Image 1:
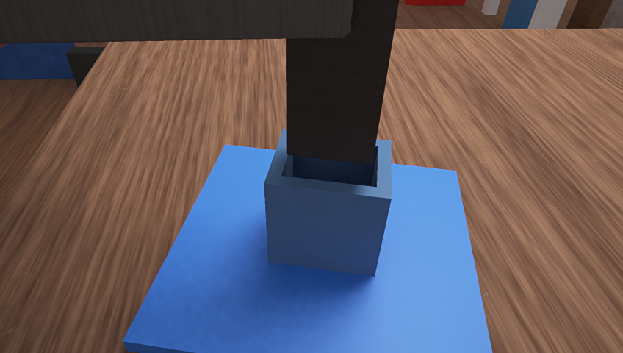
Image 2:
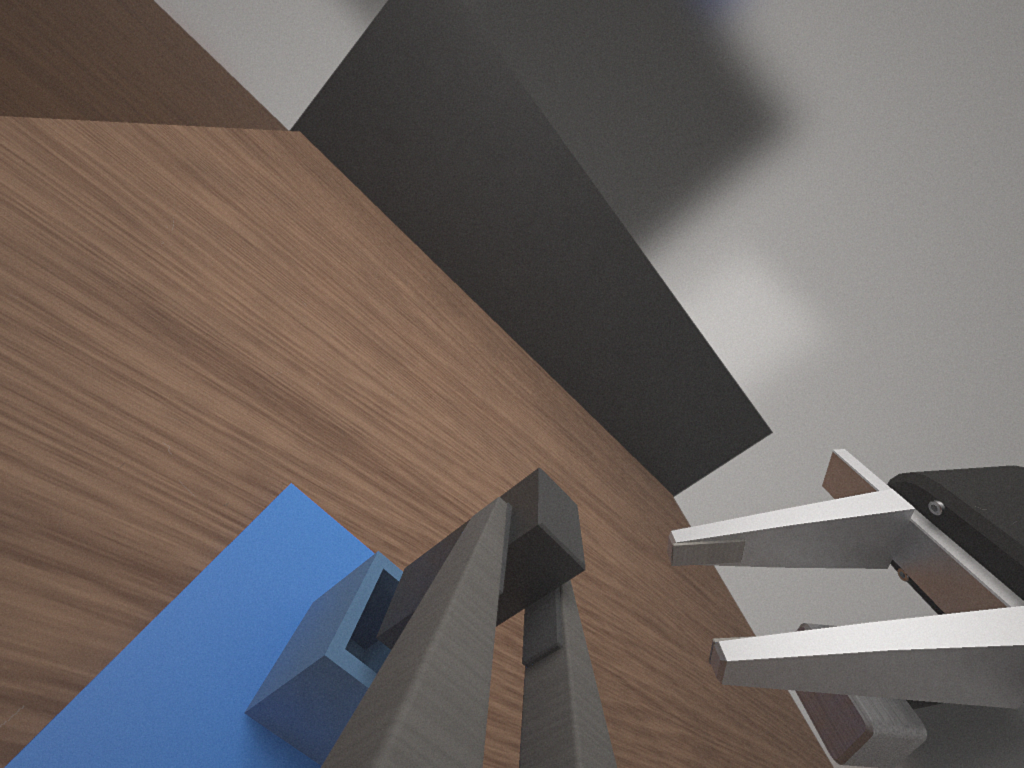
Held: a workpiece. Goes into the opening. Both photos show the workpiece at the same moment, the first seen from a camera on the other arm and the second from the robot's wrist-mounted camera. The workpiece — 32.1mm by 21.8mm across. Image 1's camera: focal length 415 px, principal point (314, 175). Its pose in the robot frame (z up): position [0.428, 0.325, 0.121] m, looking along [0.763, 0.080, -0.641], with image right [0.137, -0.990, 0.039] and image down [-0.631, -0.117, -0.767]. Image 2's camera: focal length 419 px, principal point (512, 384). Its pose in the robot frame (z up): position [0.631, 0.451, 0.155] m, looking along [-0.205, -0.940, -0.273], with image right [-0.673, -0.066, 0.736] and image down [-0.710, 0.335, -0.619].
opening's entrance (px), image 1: (332, 160)
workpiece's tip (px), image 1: (331, 144)
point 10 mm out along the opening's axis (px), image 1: (333, 140)
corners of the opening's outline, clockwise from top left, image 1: (293, 137), (378, 146), (376, 187), (281, 175)
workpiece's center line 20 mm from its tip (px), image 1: (335, 98)
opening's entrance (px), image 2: (391, 624)
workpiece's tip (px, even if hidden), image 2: (411, 617)
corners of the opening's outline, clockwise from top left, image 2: (383, 568), (428, 606), (401, 692), (344, 649)
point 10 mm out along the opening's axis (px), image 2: (408, 612)
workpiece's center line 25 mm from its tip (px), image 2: (456, 586)
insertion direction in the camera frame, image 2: [-0.74, 0.62, 0.27]
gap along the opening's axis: 9 mm
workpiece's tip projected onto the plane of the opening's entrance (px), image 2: (395, 629)
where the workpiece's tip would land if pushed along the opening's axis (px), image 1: (330, 163)

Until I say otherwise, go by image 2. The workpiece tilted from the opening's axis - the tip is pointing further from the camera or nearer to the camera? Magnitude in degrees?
0°

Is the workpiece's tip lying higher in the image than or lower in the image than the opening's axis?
lower

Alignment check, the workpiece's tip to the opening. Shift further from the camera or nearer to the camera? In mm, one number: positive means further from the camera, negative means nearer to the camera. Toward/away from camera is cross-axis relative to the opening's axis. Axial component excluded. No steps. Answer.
-1

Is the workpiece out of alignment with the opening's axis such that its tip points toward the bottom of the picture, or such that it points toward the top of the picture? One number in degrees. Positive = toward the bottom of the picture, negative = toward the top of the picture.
0

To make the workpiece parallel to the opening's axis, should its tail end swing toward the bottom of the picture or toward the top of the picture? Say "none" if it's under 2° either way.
none
